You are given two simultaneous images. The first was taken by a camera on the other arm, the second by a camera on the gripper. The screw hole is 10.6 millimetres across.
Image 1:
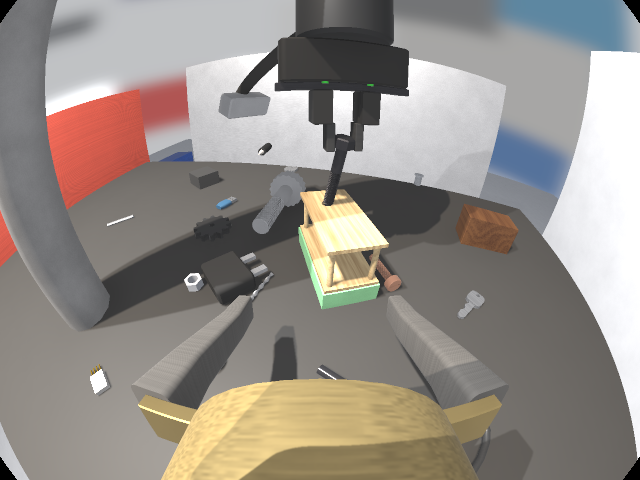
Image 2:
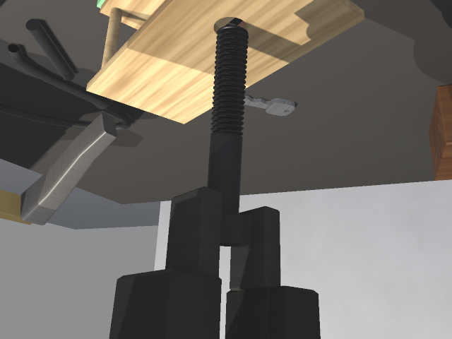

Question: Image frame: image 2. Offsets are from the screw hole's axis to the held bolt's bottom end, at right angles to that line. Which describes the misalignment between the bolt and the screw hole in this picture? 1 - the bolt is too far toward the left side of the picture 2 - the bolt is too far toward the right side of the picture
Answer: 2

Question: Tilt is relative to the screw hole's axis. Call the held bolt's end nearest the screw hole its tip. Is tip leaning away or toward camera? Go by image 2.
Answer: toward

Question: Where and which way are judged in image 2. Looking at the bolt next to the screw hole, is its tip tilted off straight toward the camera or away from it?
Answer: Its tip is tilted off toward the camera.

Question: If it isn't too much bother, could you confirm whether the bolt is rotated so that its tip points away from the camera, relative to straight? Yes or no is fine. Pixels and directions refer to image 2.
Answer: No
